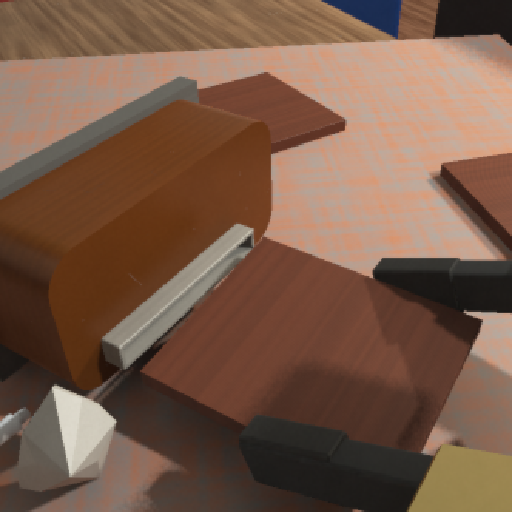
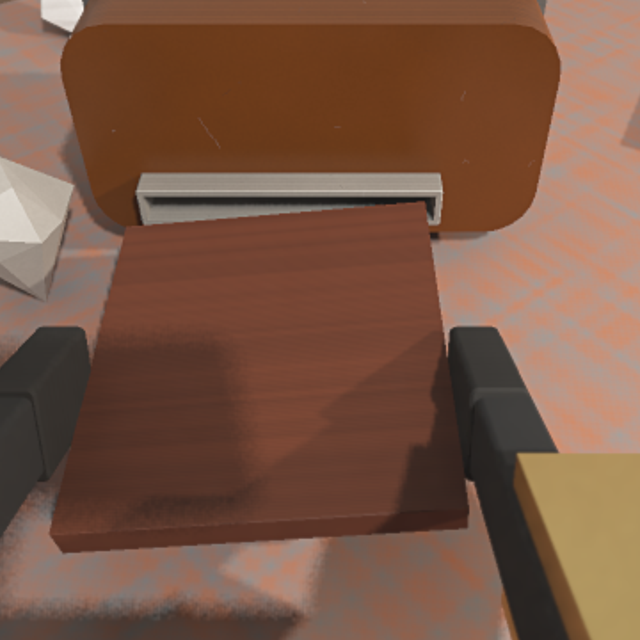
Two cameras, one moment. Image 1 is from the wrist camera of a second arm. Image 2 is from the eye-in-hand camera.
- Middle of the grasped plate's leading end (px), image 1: [208, 303]
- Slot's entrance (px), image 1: [195, 293]
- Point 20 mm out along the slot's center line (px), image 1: [243, 313]
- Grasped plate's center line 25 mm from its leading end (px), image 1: [272, 331]
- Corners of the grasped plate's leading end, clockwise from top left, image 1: [263, 236], [264, 249], [143, 384], [139, 371]
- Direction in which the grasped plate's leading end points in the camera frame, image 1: [-0.86, -0.34, 0.37]
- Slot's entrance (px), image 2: [290, 208]
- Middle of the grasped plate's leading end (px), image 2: [276, 224]
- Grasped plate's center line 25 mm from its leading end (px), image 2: [272, 297]
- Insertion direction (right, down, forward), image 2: [0.00, -0.73, 0.68]
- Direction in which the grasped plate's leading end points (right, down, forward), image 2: [-0.02, -0.75, 0.66]
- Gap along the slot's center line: 8.0 mm
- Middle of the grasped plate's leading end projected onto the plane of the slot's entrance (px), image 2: [278, 205]
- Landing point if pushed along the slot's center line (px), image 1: [190, 295]
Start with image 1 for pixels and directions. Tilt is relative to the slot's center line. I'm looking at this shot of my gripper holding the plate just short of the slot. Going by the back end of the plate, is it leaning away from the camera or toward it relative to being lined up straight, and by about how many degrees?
Away from the camera, 2°
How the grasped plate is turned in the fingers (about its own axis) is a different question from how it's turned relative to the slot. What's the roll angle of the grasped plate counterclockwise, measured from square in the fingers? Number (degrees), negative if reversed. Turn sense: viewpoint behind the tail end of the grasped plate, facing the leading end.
5
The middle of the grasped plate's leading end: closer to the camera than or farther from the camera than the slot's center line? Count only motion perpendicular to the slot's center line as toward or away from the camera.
Closer
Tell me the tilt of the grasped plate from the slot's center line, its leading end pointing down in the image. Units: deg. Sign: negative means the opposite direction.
0
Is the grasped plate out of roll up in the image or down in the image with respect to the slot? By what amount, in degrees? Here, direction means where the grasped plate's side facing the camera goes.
5° down
